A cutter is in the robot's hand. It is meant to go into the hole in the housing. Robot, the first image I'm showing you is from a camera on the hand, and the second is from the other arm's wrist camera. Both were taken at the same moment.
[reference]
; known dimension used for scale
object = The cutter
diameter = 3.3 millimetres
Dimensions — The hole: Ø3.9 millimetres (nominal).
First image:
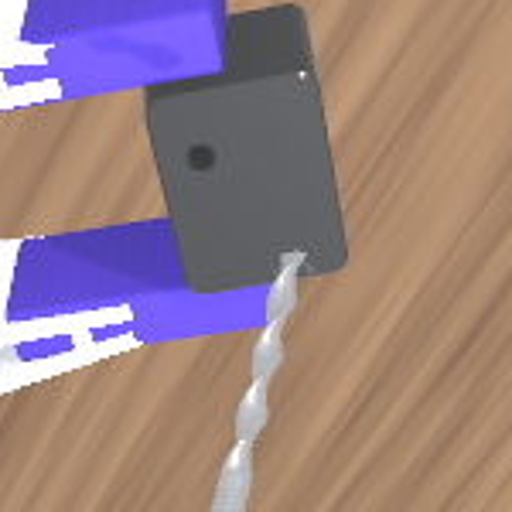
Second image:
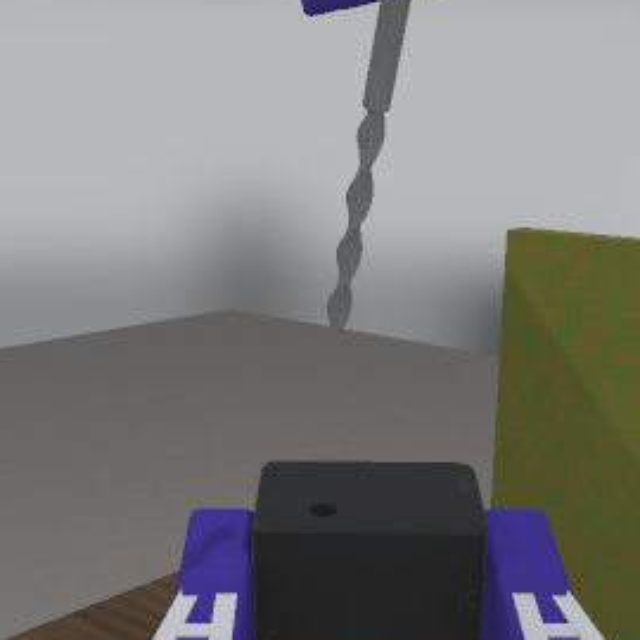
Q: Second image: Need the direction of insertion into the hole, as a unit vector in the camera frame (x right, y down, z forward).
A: [0.00, 0.93, 0.37]

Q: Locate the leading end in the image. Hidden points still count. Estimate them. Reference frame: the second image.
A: [335, 327]

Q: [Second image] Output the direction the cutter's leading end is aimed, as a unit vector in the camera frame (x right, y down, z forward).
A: [-0.14, 0.77, 0.62]

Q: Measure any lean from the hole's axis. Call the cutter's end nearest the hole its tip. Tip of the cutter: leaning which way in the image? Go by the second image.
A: Left

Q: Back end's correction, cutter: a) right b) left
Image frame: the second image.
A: b

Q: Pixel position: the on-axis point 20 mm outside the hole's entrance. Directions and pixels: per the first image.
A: [206, 250]

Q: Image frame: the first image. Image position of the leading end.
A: [293, 256]

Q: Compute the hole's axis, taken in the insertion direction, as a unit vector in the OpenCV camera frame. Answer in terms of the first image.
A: [-0.02, -0.64, 0.77]

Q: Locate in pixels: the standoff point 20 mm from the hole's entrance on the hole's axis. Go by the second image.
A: [324, 370]

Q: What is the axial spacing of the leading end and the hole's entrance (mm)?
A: 22.6 mm

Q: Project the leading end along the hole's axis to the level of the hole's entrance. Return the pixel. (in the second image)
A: [333, 478]

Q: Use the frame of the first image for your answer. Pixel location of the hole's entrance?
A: [200, 158]

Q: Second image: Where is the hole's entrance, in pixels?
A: [323, 510]

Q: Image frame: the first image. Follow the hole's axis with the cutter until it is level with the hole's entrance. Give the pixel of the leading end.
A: [280, 151]

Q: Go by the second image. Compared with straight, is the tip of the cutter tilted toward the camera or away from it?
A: The tip is tilted 17° away from the camera.

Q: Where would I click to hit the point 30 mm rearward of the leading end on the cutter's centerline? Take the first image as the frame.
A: [240, 462]

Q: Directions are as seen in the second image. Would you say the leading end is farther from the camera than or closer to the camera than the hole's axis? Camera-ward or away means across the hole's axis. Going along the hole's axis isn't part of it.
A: farther

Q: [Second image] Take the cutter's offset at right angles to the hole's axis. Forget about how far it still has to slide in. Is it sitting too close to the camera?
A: No
